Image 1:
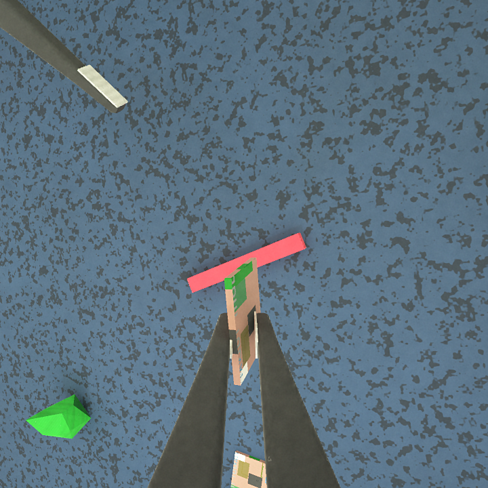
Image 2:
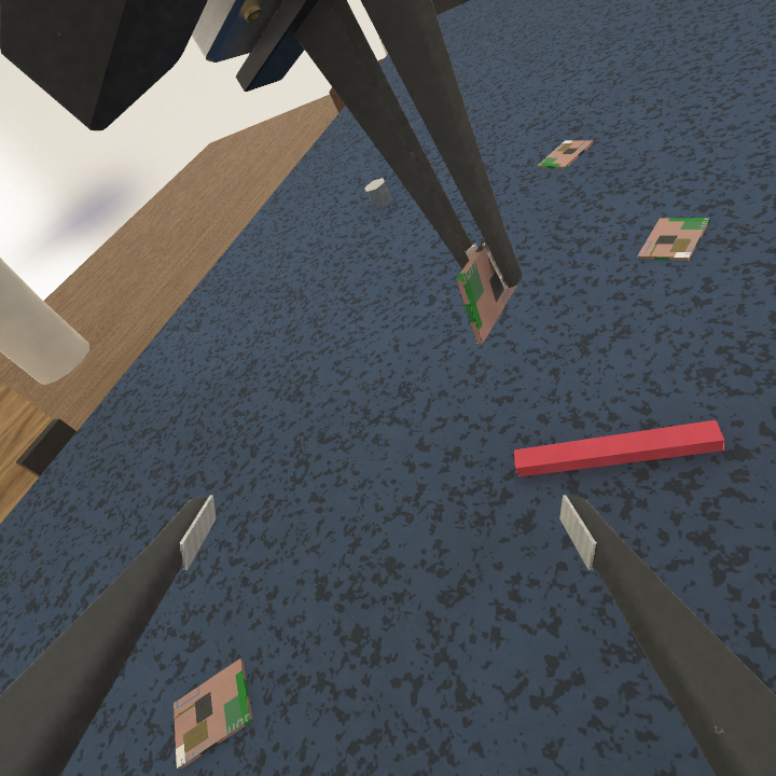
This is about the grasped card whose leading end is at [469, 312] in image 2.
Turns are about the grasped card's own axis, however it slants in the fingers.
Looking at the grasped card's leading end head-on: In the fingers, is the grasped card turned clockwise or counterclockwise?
Clockwise

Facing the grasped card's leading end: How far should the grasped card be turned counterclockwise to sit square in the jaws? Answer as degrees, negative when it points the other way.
18.6

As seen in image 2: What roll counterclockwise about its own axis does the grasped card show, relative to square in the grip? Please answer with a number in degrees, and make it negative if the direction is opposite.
-18.6
